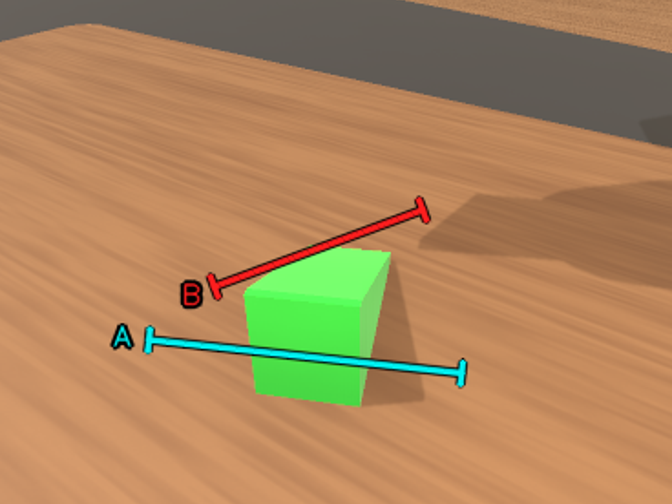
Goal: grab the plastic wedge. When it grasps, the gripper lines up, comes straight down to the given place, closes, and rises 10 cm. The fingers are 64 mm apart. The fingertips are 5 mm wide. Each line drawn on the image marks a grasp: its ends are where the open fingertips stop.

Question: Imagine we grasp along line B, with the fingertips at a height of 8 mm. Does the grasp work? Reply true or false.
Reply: false
